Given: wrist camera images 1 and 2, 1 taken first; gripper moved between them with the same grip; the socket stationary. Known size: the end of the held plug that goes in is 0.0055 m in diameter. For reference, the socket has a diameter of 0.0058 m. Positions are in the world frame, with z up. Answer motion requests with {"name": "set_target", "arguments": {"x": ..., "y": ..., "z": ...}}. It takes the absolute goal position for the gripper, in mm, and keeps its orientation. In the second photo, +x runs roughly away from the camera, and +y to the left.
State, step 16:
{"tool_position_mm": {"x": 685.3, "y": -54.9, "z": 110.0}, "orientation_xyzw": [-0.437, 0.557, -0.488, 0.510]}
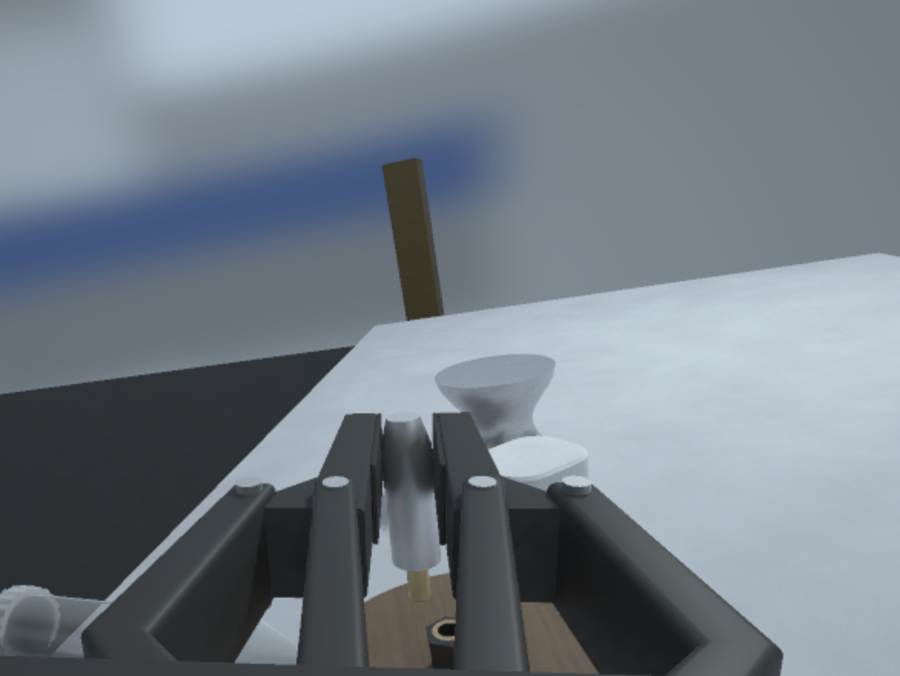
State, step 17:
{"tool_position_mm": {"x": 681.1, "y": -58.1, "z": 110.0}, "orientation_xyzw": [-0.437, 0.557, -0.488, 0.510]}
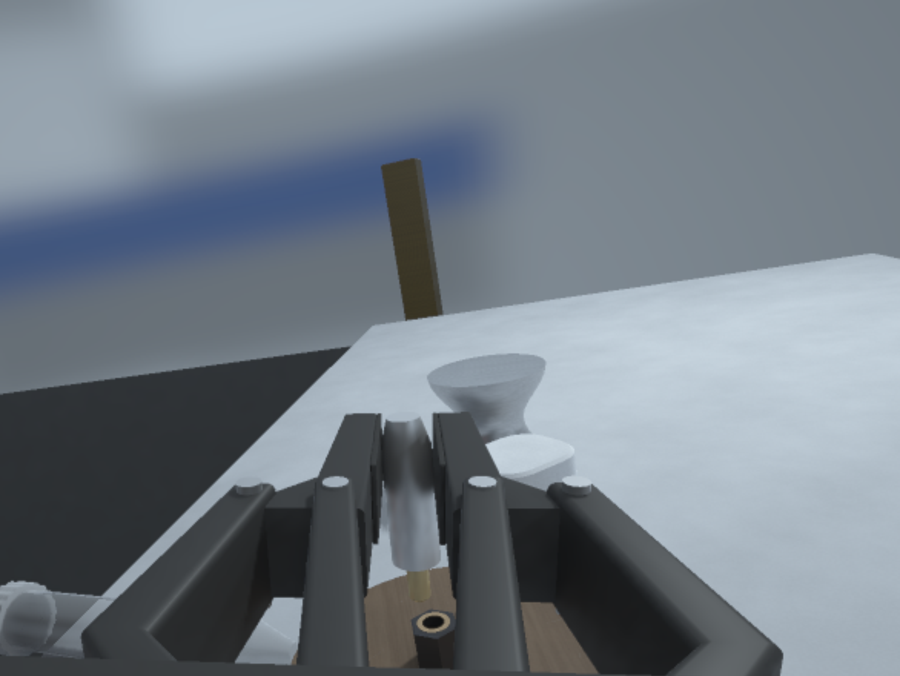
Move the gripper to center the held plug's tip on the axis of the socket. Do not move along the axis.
{"name": "set_target", "arguments": {"x": 680.2, "y": -60.3, "z": 110.0}}

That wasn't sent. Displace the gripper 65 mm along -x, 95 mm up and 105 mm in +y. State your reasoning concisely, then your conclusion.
Now at {"x": 681.1, "y": -58.1, "z": 110.0}
Move by {"x": -65.0, "y": 105.0, "z": 95.0}
x: 681.1 - 65.0 = 616.1
y: -58.1 + 105.0 = 46.9
z: 110.0 + 95.0 = 205.0
Answer: {"name": "set_target", "arguments": {"x": 616.1, "y": 46.9, "z": 205.0}}

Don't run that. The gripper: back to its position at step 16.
{"name": "set_target", "arguments": {"x": 685.3, "y": -54.9, "z": 110.0}}
